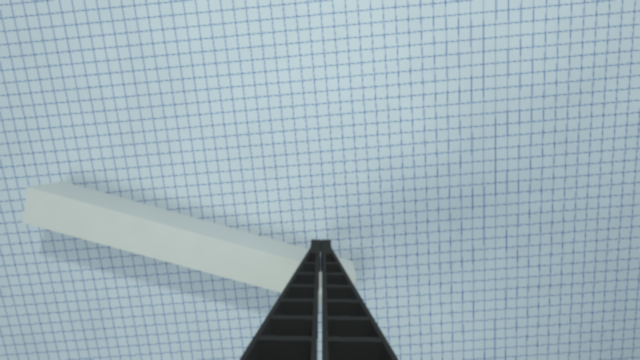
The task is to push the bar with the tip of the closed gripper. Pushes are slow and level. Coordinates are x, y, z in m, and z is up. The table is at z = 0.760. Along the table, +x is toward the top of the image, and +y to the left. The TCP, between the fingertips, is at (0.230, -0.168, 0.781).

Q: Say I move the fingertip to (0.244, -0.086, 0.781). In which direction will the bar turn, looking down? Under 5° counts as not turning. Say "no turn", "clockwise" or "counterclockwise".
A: no turn

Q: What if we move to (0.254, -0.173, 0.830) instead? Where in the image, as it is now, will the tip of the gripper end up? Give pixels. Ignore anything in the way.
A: (330, 241)

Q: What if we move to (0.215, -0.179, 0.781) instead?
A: (335, 269)

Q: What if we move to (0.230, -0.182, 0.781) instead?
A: (340, 249)

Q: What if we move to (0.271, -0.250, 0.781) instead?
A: (446, 188)

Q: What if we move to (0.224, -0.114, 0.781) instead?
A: (240, 256)
